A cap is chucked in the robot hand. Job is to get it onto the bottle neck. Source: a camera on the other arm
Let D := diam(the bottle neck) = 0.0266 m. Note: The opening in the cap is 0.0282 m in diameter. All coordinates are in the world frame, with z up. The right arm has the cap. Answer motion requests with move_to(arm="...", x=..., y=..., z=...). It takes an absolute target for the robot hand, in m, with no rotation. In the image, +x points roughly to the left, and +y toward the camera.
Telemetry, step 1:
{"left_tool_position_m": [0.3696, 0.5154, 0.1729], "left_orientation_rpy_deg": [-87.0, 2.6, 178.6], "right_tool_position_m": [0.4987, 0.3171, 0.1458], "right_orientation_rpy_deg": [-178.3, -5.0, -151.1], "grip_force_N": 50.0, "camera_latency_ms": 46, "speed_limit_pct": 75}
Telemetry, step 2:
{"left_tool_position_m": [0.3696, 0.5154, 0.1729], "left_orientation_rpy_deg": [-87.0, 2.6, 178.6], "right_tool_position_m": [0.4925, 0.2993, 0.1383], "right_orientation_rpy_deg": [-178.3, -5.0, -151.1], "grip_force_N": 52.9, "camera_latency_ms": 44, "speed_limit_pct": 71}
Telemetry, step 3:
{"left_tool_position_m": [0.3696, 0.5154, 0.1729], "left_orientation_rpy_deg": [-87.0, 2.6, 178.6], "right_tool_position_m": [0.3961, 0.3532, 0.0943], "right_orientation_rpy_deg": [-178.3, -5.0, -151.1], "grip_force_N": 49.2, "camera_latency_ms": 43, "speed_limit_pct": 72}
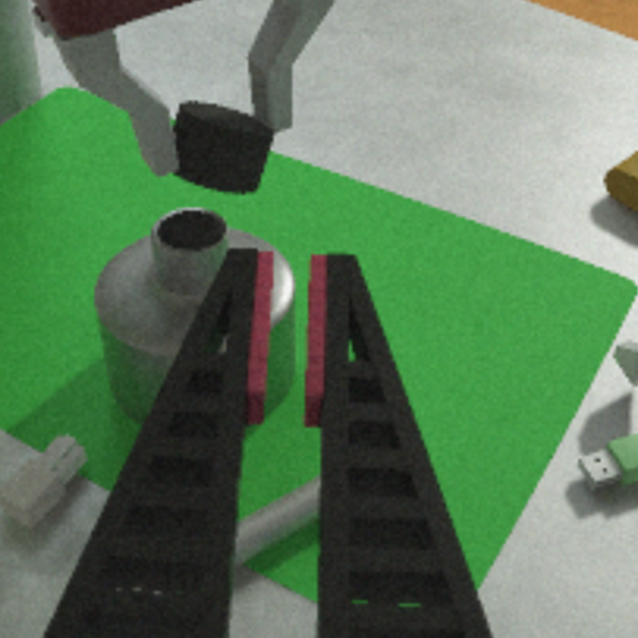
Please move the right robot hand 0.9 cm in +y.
move_to(arm="right", x=0.3961, y=0.3622, z=0.0943)
